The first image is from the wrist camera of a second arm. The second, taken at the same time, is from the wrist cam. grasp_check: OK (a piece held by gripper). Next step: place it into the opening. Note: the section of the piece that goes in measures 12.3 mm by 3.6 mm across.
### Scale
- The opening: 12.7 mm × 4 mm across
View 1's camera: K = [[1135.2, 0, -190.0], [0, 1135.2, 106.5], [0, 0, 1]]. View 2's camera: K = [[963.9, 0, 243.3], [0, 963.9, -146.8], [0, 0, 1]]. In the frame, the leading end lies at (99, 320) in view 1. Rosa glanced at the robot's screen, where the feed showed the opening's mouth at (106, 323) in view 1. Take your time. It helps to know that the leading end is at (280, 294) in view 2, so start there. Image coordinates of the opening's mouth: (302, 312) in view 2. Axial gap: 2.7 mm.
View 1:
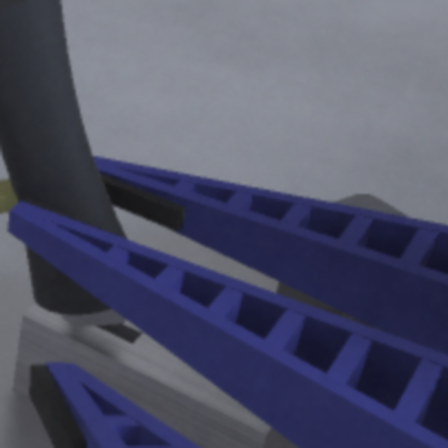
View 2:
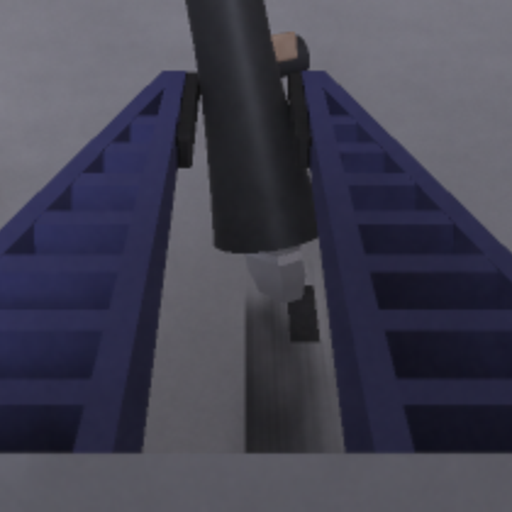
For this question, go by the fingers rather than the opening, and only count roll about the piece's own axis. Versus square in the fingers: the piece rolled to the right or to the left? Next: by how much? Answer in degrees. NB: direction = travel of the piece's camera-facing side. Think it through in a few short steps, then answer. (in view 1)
Across its leading end, its midline runs from (74, 323) to (125, 318)
Square in the fingers, that would run from (77, 316) to (122, 324)
So it's rolled about 22° to the right
So: 22° right

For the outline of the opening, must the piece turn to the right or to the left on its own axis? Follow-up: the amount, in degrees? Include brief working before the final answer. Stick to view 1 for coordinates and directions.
Across its leading end, its midline runs from (74, 323) to (125, 318)
Matched to the opening, that would run from (77, 316) to (122, 325)
So it's rolled about 24° to the right
So: 24° left

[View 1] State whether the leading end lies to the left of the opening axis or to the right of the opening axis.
left

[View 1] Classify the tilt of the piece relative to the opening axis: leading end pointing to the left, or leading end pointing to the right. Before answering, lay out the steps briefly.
Leading end at (99, 320)
50 mm back along its center line: (25, 87)
If it were straight, that would be at (143, 78)
The difference has a component of 114.3 px to the left
At about 6.33 px/mm, that's 114.3 / 6.33 = 18.1 mm
Its back end leans asin(18.1 / 50) = 21° that way, so its leading end points to the right
So: right

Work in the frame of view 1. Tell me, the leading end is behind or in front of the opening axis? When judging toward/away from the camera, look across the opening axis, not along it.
in front

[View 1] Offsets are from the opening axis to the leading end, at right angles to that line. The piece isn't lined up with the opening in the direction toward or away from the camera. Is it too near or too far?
Too near

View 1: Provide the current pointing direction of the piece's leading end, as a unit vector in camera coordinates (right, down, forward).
[0.35, 0.84, 0.41]

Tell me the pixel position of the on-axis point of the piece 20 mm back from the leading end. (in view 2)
(252, 147)

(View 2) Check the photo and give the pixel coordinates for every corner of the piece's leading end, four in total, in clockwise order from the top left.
(258, 291), (275, 286), (302, 297), (284, 303)

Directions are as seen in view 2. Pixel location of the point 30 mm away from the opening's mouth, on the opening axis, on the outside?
(304, 107)

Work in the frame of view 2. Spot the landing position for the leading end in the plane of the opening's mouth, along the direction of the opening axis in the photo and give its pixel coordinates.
(279, 312)

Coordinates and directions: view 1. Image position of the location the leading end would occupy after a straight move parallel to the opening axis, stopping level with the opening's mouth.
(97, 331)
